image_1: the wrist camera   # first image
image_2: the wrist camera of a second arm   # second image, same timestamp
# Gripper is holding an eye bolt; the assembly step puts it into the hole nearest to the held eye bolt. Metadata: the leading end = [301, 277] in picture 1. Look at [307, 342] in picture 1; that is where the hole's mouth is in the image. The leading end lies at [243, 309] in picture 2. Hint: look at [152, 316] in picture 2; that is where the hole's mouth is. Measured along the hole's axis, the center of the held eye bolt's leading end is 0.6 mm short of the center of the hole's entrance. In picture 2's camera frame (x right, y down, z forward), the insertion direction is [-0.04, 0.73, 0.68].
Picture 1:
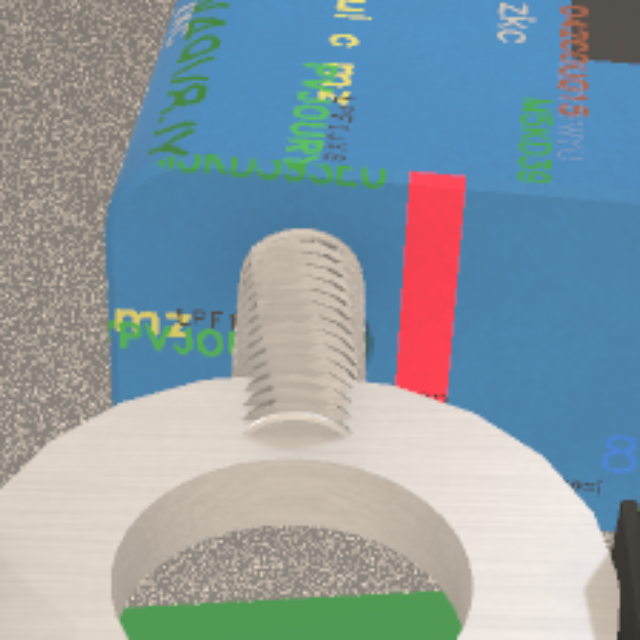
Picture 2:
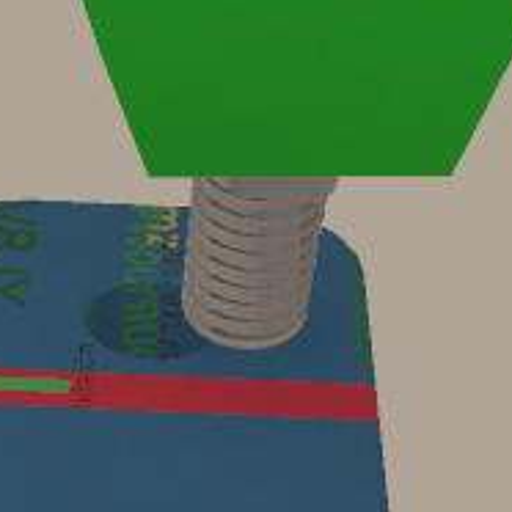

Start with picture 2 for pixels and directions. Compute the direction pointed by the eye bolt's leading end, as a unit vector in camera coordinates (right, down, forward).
[-0.07, 0.66, 0.74]

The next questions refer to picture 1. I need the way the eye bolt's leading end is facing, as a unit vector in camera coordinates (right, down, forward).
[-0.01, -0.58, 0.81]

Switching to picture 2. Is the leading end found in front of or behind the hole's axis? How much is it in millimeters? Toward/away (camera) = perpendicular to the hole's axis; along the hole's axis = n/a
behind, 1 mm

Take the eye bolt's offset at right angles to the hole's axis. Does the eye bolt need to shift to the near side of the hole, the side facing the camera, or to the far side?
near

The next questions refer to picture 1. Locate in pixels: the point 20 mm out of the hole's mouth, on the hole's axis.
[277, 511]

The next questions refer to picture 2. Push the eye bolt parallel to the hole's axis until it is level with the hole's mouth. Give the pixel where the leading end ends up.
[242, 316]

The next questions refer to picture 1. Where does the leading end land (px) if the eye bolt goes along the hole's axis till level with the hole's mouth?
[302, 272]

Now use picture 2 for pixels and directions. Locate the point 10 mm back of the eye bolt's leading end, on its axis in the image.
[257, 206]

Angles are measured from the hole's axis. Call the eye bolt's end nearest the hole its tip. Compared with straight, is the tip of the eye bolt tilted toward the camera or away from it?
The tip is tilted 5° away from the camera.

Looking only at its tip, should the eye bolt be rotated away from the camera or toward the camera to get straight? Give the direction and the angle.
Toward the camera, 5°

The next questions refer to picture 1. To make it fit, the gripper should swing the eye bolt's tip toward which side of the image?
Right

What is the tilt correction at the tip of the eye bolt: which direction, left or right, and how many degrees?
Right, 5°
